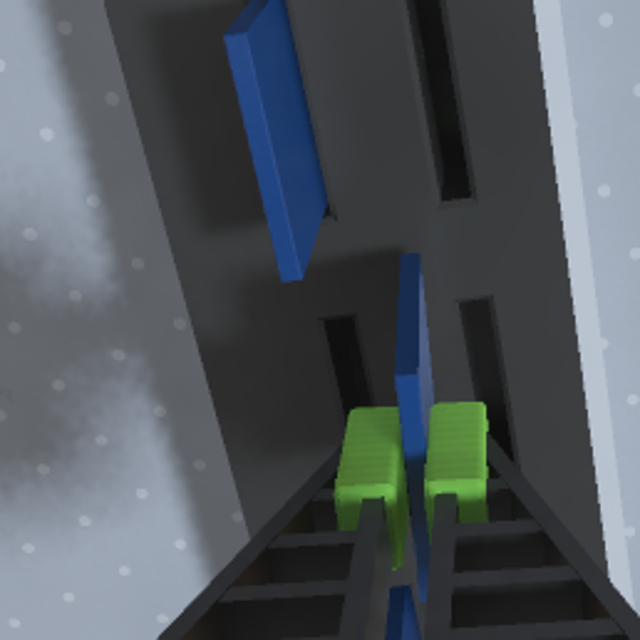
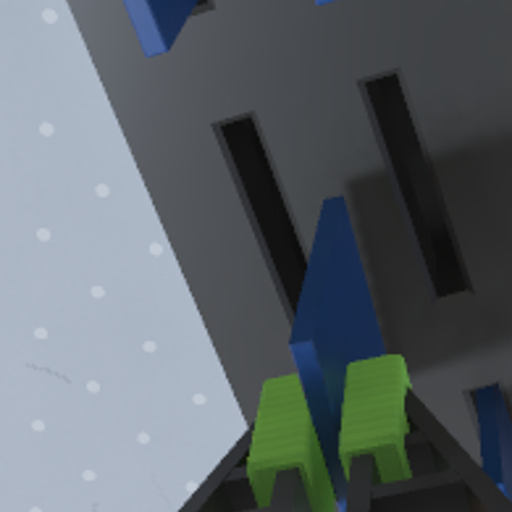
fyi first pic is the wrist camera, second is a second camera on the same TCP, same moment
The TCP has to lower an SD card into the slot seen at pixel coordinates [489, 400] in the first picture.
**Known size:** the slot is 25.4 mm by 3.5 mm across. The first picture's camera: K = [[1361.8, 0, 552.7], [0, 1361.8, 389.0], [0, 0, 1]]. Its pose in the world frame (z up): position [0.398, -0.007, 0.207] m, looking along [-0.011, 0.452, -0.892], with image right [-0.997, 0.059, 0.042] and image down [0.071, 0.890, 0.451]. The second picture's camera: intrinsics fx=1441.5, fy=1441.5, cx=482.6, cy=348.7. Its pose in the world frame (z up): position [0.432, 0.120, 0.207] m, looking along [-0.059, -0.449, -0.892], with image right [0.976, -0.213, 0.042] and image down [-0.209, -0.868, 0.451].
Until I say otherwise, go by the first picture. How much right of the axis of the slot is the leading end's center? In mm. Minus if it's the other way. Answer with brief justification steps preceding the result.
Leading end at (420, 352), slot at (489, 400)
Gap along the axis ≈ 3.0 mm
Pushed straight in, it lands at (421, 341)
Its miss has a component of 70.8 px left
Scale that way ≈ 8.6 px/mm
Offset = 70.8 / 8.6 = 8.2 mm
Final answer: -8.2

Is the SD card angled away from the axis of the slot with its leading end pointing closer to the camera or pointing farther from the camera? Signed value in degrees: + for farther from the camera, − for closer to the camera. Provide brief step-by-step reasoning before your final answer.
If it were straight, the SD card would be seen about 25° from end-on
It's seen about 24° from end-on
Its rear end leans 25 - 24 = 1° closer to the camera, so its leading end points farther from the camera
Final answer: 1

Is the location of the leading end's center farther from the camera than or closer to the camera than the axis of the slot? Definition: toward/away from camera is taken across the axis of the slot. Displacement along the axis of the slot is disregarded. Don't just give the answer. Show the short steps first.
The first picture: leading end at (420, 352), slot at (489, 400)
The second picture: leading end at (361, 298), slot at (277, 233)
Let g be the gap along the axis, d the offset away from the first picture's camera, and s the offset to the right in the first picture
s ≈ -8.2 mm
In the first picture it looks -5.4 mm out along the axis: 0.46 g + 0.89 d + 0.05 s = -5.4
In the second picture it looks 4.8 mm out along the axis: 0.39 g - 0.87 d + 0.31 s = 4.8
Solving: g = 2.9 mm, d = -7.1 mm
Final answer: closer

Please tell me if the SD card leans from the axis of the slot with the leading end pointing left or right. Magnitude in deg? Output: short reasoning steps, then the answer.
Leading end at (420, 352)
30 mm back along its center line: (418, 483)
If it were straight, that would be at (406, 489)
The difference has a component of 12.7 px right
At about 10.74 px/mm, that's 12.7 / 10.74 = 1.2 mm
Its rear end leans asin(1.2 / 30) = 2° that way, so its leading end points left
Final answer: left, 2 degrees

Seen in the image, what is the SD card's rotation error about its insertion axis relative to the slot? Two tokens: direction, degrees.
clockwise 5

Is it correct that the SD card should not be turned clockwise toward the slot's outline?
Yes
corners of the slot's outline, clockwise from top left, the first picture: (458, 304), (488, 300), (518, 490), (490, 493)
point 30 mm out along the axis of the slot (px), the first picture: (489, 540)
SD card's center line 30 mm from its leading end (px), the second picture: (338, 450)
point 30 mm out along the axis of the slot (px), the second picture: (248, 362)
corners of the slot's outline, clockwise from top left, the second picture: (219, 127), (250, 118), (331, 330), (301, 339)
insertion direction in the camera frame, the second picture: [-0.04, -0.45, 0.89]
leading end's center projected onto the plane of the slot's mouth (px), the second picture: (362, 287)

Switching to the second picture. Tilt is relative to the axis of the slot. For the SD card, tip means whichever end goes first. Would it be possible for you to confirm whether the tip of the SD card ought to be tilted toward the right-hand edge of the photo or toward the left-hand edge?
It ought to be tilted toward the left-hand edge.

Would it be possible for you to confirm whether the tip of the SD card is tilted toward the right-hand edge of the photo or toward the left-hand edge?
It is tilted toward the right-hand edge.
